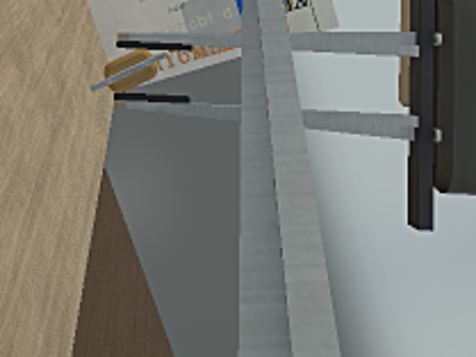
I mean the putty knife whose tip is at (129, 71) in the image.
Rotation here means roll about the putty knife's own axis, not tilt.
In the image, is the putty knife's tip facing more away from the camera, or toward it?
Toward

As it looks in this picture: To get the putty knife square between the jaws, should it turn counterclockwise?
No

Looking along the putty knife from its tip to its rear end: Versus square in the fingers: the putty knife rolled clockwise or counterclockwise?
Counterclockwise
